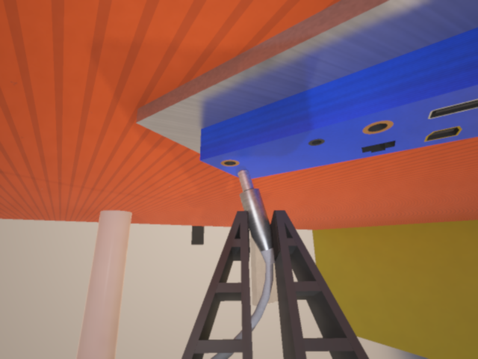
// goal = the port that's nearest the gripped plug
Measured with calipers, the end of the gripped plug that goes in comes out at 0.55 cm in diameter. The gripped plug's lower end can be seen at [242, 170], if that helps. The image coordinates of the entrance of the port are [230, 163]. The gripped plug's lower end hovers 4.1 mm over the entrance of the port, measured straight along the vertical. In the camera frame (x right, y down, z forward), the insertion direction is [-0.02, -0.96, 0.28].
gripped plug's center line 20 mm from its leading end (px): [254, 210]
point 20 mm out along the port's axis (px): [230, 203]
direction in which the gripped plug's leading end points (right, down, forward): [-0.27, -0.93, 0.26]
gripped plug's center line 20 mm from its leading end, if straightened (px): [243, 212]
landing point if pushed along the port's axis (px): [242, 162]
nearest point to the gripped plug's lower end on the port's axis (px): [230, 171]
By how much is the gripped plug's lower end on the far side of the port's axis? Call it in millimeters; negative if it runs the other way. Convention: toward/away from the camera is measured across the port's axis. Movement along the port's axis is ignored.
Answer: -1
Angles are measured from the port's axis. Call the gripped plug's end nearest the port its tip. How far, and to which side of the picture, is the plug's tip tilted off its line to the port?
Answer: 15° to the left
